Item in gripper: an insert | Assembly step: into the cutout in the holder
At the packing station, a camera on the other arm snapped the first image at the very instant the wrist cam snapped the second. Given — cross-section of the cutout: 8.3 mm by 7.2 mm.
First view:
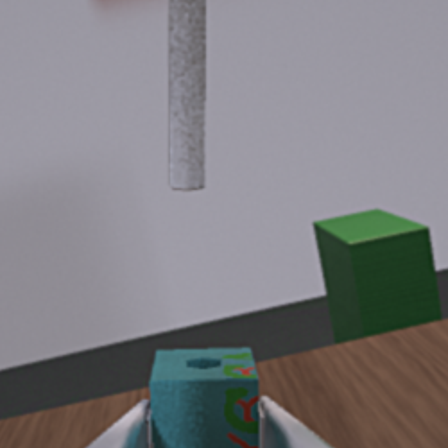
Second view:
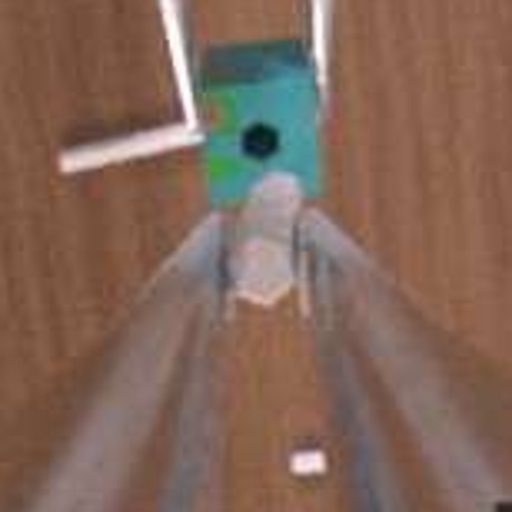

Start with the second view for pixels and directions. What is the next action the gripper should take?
Swing the insert's back end 2.6 degrees right and 9.9 degrees down in the image, pivoting on its leading end. Turn it 6.3 degrees clockwise, as seen from its back end. Shift the insert 2 mm left. Then guide it straight in.
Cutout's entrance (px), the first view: [203, 363]
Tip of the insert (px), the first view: [187, 187]
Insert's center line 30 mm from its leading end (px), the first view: [186, 39]
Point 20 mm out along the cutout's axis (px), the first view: [201, 270]
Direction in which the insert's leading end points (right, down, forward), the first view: [0.00, 0.89, 0.45]
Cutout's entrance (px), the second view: [260, 142]
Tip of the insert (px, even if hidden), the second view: [278, 193]
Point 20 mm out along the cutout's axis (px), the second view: [261, 168]
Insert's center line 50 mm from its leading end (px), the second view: [269, 232]
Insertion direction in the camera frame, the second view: [0.03, -0.21, 0.98]
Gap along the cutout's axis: 37 mm
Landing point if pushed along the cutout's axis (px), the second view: [273, 141]
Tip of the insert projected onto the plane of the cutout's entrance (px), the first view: [192, 363]

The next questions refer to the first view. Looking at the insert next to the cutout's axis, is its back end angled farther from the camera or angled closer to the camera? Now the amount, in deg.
Closer, 10.2 degrees
